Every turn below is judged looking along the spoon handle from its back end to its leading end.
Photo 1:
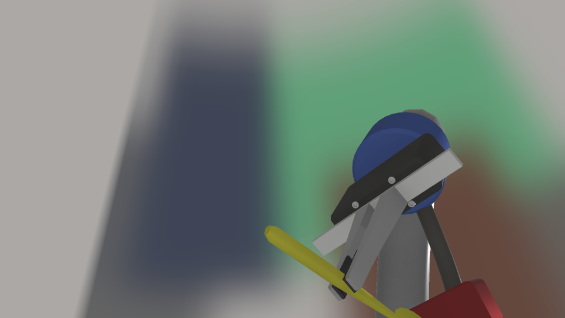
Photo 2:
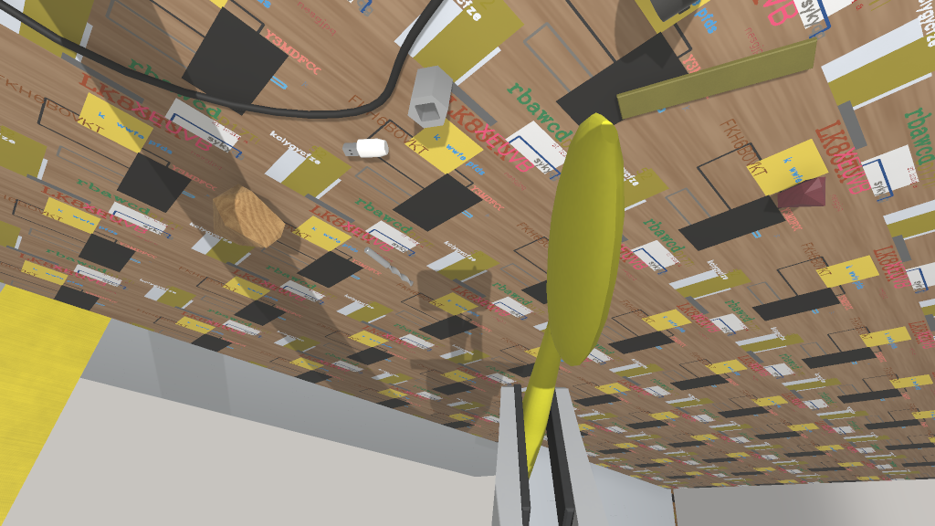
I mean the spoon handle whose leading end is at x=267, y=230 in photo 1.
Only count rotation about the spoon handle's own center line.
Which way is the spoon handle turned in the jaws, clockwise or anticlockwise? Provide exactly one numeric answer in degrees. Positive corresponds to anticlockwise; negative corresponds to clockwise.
2.9
